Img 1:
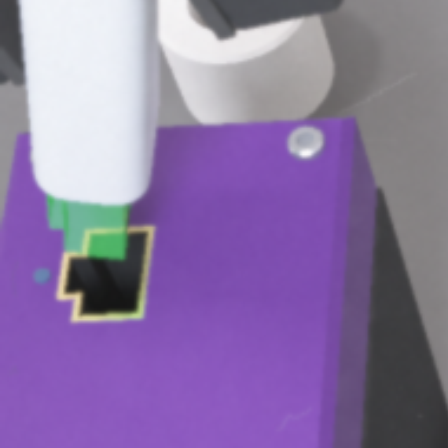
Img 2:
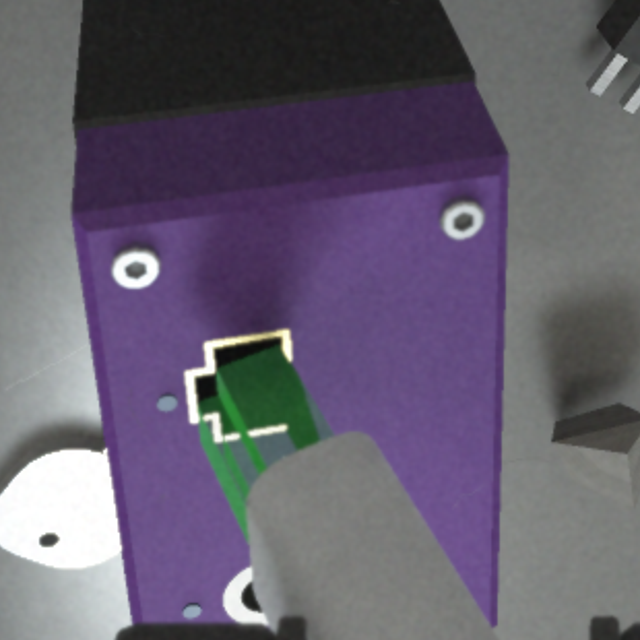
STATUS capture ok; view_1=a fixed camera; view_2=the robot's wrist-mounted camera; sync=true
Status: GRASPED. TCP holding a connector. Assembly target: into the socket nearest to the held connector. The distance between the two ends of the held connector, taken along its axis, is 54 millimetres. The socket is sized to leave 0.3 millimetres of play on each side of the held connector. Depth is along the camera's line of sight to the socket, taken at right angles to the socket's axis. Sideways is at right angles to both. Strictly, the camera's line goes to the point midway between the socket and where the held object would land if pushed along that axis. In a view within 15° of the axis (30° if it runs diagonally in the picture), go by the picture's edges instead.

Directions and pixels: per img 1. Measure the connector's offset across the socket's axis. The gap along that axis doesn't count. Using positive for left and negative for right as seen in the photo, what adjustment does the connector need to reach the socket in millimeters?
+1.7 mm
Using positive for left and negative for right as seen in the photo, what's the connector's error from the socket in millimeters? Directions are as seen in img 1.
-1.7 mm
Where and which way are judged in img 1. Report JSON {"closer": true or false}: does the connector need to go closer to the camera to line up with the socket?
{"closer": true}
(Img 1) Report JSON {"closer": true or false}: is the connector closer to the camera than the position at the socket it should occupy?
{"closer": false}
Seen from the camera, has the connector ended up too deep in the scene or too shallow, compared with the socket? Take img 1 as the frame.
Too deep
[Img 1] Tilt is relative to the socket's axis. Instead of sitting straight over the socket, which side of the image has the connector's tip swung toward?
Left
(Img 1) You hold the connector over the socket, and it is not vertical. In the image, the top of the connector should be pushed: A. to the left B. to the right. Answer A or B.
A
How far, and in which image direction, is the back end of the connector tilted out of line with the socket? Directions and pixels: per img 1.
14° to the right
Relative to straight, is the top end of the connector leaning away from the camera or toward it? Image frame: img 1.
It leans 9 degrees toward the camera.
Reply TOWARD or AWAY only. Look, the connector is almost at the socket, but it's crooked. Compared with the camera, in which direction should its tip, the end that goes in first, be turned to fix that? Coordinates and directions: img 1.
TOWARD
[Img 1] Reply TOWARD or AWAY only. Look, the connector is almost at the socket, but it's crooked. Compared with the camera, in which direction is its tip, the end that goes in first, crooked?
AWAY
